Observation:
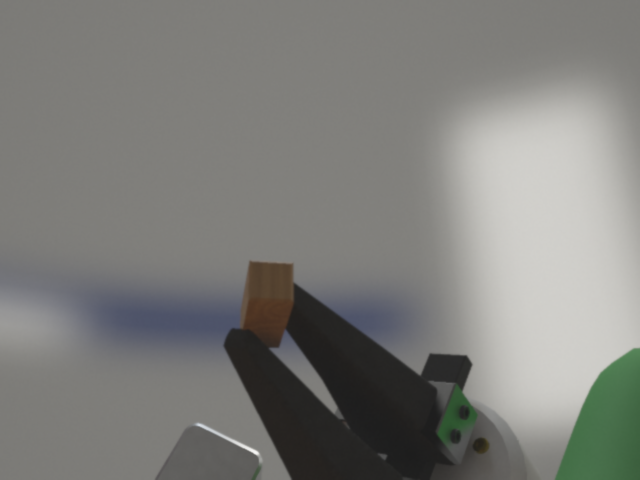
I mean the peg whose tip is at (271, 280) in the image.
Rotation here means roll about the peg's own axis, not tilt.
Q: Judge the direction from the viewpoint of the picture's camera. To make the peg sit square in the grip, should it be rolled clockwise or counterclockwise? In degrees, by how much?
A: clockwise, 27°

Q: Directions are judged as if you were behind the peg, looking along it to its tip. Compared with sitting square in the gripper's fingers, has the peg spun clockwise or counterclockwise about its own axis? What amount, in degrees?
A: clockwise, 27°
